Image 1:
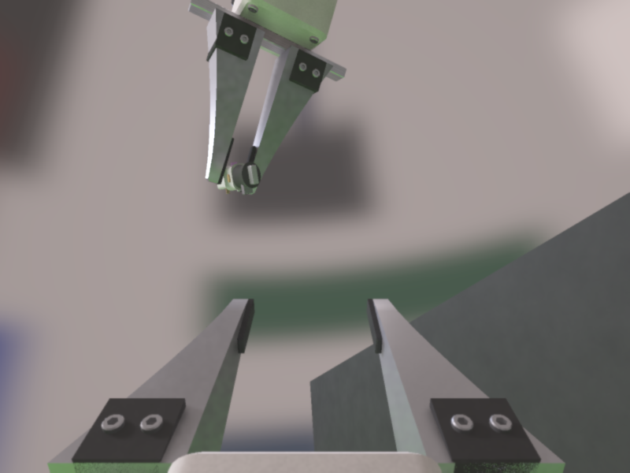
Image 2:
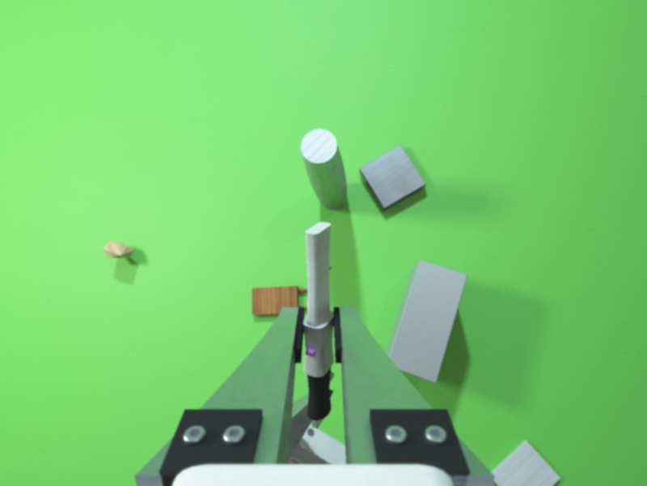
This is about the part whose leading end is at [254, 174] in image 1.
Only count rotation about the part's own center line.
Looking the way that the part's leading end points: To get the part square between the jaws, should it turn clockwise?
No

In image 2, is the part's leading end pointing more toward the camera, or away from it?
Away
